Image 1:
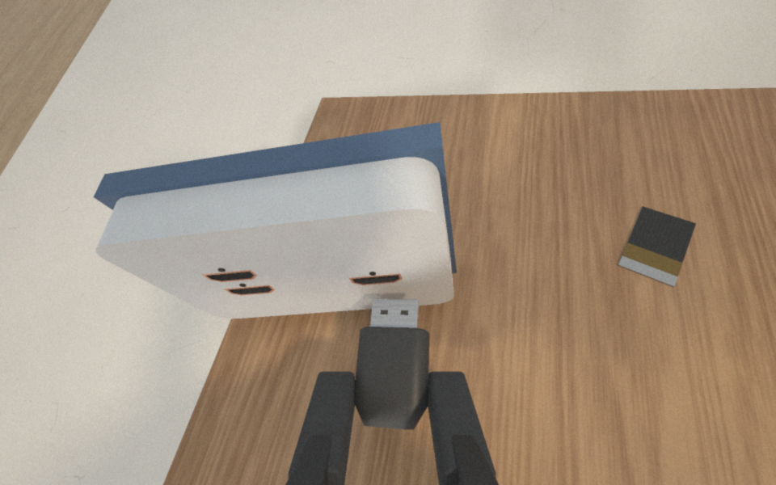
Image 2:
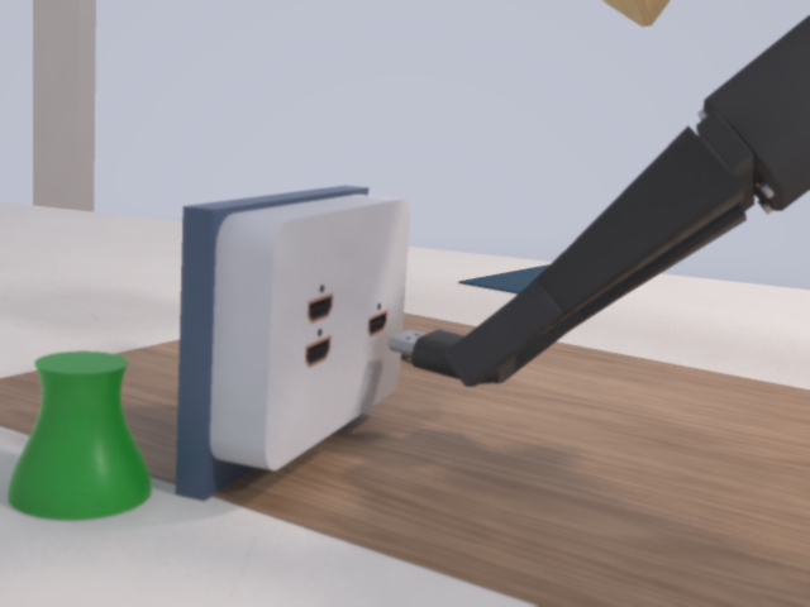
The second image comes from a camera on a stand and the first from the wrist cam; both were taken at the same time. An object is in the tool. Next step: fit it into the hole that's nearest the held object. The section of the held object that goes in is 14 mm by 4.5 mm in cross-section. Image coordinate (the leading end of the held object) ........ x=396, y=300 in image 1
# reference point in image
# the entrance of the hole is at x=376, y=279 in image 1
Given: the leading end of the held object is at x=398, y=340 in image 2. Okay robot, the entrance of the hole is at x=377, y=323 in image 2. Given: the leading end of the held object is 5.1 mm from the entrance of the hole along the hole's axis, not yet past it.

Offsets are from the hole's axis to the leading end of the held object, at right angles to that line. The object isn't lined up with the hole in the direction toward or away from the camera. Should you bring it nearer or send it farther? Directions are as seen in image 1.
Nearer
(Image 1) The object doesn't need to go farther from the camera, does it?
No, it doesn't.
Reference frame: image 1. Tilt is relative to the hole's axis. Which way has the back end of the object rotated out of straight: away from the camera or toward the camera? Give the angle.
Away from the camera, 6°
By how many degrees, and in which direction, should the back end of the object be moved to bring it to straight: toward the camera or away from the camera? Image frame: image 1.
6°, toward the camera
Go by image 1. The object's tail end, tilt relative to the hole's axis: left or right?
Left
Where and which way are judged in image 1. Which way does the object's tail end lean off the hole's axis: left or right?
Left
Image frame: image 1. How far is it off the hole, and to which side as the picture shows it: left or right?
6 mm to the right
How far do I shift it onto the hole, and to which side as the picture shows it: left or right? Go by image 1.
6 mm to the left
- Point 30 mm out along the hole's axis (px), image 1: x=375, y=384
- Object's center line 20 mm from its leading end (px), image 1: x=392, y=368
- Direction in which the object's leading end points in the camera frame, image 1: [0.07, -0.91, 0.41]
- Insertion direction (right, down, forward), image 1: [0.00, -0.86, 0.50]
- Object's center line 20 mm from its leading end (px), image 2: x=459, y=356
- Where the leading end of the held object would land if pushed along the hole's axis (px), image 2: x=382, y=338
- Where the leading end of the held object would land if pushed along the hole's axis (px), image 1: x=396, y=285
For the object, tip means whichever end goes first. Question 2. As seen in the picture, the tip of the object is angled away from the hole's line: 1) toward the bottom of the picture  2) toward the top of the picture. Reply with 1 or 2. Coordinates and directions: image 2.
2
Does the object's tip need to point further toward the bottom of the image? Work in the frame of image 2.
Yes
